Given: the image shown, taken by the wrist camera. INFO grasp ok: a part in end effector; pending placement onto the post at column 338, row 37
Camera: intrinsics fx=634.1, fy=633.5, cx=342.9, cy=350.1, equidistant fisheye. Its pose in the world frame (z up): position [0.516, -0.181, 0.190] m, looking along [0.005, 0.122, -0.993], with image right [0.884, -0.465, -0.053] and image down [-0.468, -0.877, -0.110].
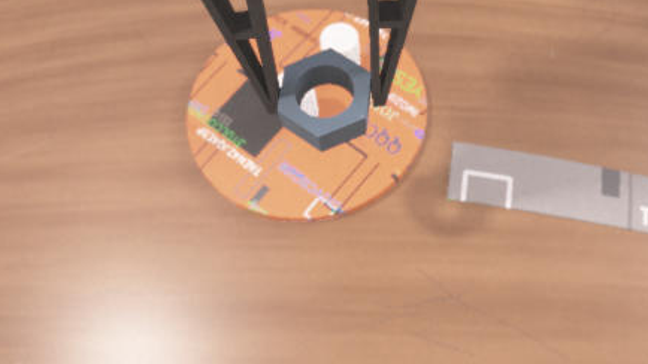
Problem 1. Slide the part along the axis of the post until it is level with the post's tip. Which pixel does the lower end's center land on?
(336, 165)

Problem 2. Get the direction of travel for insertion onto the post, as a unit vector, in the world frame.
[0.00, 0.00, -1.00]

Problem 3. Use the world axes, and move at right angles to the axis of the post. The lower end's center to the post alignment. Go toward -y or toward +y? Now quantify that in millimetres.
39.0 mm +y

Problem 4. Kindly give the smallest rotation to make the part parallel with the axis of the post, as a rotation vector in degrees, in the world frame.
[-4, 2, 0]

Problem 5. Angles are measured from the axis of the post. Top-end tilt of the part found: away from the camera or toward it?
The top end is tilted 5° toward the camera.

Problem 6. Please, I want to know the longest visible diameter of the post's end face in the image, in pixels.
37

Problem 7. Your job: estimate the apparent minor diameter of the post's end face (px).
29

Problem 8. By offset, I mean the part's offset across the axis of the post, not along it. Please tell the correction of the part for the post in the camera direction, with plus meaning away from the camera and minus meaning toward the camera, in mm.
+44.0 mm

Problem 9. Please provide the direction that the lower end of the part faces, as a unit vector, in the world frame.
[0.03, 0.08, -1.00]

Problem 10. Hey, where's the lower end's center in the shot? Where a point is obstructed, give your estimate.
(327, 109)

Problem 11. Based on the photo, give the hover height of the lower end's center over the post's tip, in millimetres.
34.4

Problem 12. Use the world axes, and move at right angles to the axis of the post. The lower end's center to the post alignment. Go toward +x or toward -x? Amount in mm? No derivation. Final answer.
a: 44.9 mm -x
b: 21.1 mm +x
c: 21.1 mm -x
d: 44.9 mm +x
b

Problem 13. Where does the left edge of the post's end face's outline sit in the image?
(320, 39)

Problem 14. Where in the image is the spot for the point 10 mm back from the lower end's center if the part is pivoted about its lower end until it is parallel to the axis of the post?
(324, 88)

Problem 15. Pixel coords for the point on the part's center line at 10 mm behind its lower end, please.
(324, 91)
